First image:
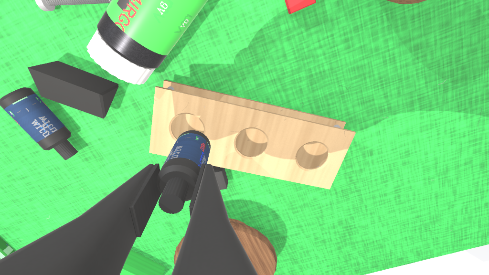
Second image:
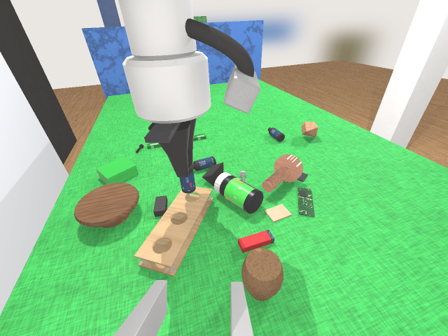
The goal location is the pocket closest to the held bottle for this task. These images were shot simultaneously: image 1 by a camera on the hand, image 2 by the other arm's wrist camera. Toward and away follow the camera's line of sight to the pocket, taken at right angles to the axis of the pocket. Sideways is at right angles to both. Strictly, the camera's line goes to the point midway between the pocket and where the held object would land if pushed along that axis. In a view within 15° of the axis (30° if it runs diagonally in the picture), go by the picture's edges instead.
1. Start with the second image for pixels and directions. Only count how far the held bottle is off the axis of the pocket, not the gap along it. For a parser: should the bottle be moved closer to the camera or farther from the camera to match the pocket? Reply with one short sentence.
It should be moved farther from the camera.
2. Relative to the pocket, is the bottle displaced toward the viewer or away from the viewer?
Toward the viewer
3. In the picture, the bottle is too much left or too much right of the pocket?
Too much left
